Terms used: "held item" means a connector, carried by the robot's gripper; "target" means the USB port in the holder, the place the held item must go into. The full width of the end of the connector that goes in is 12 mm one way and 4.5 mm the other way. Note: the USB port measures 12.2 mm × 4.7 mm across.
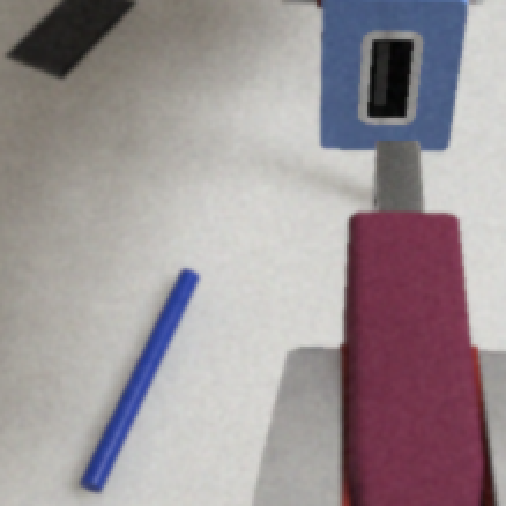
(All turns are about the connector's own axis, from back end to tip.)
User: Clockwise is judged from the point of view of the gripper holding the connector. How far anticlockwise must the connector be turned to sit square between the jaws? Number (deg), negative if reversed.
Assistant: 0

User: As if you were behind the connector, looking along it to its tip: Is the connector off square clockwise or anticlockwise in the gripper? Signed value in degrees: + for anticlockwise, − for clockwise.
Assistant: 0

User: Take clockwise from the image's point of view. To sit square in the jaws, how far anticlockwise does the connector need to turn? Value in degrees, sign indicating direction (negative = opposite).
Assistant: 0
